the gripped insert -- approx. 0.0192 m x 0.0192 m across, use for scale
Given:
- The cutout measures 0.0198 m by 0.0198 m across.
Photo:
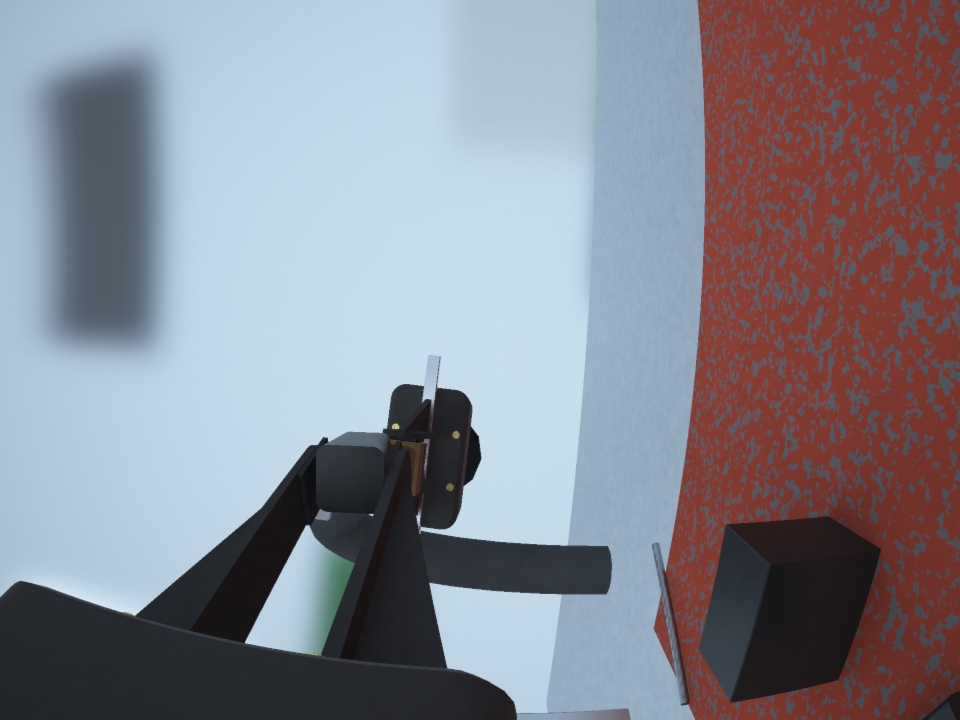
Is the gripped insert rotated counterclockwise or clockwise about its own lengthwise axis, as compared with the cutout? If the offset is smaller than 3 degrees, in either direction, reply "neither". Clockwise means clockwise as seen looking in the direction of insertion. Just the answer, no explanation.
Counterclockwise

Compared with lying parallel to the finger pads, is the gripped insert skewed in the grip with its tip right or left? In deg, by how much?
Left, 9 degrees

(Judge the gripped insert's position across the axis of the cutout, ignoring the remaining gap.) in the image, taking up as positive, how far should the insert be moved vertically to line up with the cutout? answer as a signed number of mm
-5 mm

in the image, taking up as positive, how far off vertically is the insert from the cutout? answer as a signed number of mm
+5 mm

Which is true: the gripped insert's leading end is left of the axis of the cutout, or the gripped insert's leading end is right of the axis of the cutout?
Left

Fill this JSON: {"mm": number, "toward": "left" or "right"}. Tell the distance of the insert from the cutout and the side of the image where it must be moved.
{"mm": 5, "toward": "right"}

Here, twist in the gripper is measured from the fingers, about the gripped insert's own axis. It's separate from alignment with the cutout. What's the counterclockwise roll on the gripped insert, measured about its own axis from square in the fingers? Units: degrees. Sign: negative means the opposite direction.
0

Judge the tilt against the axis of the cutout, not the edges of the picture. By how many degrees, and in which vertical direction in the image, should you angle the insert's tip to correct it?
4° down

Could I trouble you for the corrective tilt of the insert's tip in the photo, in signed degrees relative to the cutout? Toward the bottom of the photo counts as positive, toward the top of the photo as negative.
+4°

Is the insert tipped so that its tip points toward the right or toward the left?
Its tip points toward the left.

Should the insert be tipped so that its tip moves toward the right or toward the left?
Its tip should move toward the right.
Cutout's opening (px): (391, 466)
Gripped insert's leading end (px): (365, 457)
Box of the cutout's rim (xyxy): [367, 441, 416, 491]
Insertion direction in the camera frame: [0.01, 0.17, 0.98]

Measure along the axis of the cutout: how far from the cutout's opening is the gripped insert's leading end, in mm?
Hard to tell when looking along the axis: roughly 27 to 51 mm. A look from the side would help.
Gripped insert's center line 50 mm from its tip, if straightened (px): (326, 462)
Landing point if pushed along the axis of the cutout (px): (381, 454)
